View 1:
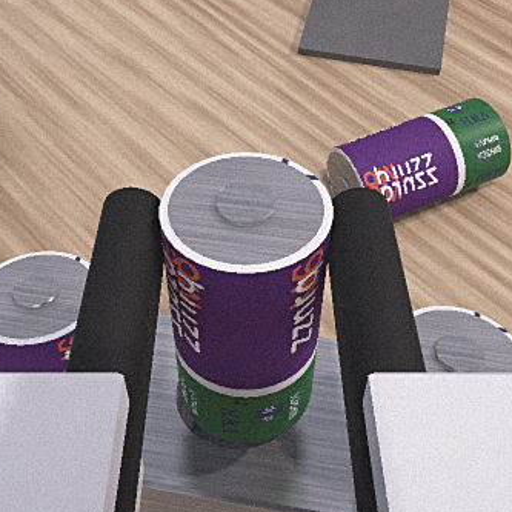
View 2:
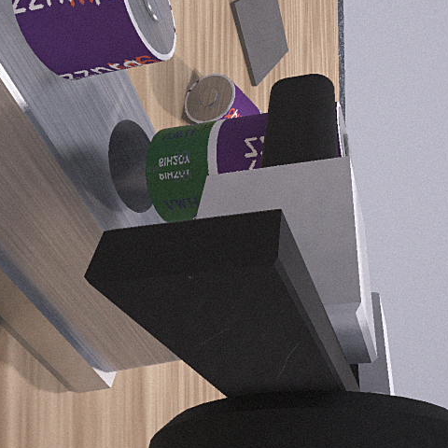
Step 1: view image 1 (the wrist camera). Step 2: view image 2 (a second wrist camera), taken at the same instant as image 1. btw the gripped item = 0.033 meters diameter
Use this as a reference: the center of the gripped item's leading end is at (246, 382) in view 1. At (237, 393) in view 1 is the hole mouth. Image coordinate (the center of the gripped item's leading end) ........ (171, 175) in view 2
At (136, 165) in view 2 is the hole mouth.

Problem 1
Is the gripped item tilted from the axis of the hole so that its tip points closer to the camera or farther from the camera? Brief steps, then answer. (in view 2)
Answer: If it were straight, the gripped item would be seen about 67° from end-on
It's seen about 62° from end-on
Its back end leans 67 - 62 = 5° closer to the camera, so its tip points farther from the camera
Answer: farther
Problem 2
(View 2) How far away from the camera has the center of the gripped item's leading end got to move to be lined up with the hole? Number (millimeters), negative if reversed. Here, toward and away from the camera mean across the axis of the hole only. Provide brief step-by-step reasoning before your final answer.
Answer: View 2: tip at (171, 175), hole at (136, 165)
View 1: tip at (246, 382), hole at (237, 393)
Let g be the gap along the axis, d the offset away from view 2's camera, and s the offset downward in view 2
s ≈ 5.9 mm
In view 2 it looks 10.4 mm out along the axis: 0.89 g + 0.45 d - 0.01 s = 10.4
In view 1 it looks 2.0 mm across the axis (right is positive): 0.68 d + 0.74 s = 2.0
Solving: g = 13.5 mm, d = -3.5 mm
Answer: +3.5
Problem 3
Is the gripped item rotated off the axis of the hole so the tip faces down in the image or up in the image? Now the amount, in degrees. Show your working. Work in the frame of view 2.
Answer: Tip at (171, 175)
50 mm back along its center line: (313, 156)
If it were straight, that would be at (313, 148)
The difference has a component of 6.9 px down in the image
At about 2.99 px/mm, that's 6.9 / 2.99 = 2.3 mm
Its back end leans asin(2.3 / 50) = 3° that way, so its tip points up in the image
Answer: up, 3°
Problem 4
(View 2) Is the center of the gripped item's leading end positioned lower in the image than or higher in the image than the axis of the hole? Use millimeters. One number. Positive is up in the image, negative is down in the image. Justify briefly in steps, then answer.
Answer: Tip at (171, 175), hole at (136, 165)
Gap along the axis ≈ 13.5 mm
Pushed straight in, it lands at (134, 183)
Its miss has a component of 16.7 px down in the image
Scale that way ≈ 2.85 px/mm
Offset = 16.7 / 2.85 = 5.9 mm
Answer: -5.9
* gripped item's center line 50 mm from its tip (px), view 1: (246, 245)
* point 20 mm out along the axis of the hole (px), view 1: (238, 344)
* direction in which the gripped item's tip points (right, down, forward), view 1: [0.00, 0.73, 0.68]
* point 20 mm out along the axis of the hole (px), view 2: (190, 155)
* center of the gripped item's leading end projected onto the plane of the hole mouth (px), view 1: (244, 414)
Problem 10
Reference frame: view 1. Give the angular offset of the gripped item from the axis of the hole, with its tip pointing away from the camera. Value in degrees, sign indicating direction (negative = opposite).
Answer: +5
